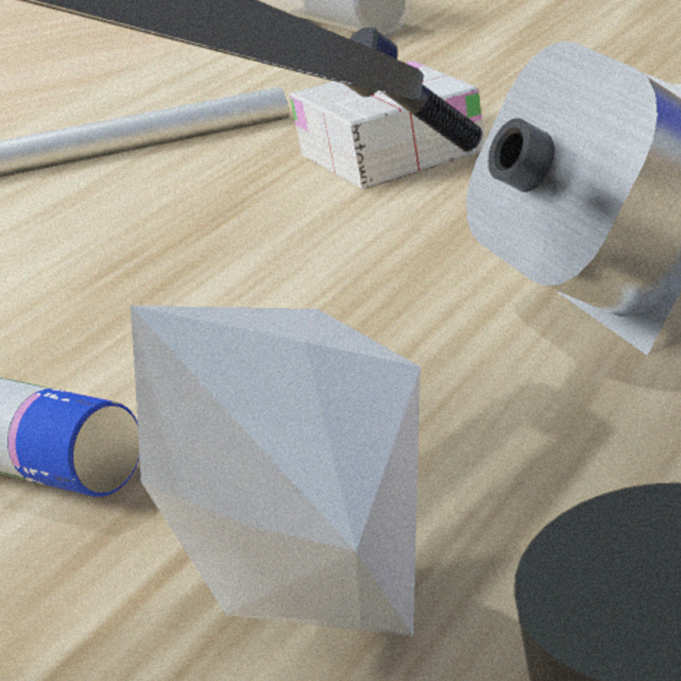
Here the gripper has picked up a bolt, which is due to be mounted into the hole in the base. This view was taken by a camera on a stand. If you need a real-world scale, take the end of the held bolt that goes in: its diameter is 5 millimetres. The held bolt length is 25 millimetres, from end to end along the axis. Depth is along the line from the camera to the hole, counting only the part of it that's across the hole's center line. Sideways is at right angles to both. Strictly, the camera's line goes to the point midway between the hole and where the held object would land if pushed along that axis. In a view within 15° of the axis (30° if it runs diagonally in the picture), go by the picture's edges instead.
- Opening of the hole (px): [508, 149]
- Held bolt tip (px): [472, 140]
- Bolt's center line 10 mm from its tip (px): [427, 106]
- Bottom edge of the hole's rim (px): [500, 166]
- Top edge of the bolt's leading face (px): [480, 127]
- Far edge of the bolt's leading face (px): [466, 136]
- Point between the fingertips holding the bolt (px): [396, 81]
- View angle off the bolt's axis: 59°
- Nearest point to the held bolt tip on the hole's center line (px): [470, 129]
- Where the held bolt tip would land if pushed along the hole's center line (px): [511, 159]
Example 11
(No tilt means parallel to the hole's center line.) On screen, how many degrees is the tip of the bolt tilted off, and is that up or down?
8°, down
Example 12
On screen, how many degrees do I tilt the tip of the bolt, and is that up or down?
8°, up
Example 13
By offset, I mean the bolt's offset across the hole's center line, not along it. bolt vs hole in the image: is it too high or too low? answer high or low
low
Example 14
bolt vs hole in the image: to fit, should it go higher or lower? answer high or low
high
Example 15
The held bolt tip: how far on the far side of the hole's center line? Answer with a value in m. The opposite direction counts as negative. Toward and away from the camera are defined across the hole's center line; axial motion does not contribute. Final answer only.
-0.002
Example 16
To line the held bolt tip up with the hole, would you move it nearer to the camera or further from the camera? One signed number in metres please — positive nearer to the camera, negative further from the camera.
-0.002
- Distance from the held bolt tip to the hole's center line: 0.002 m
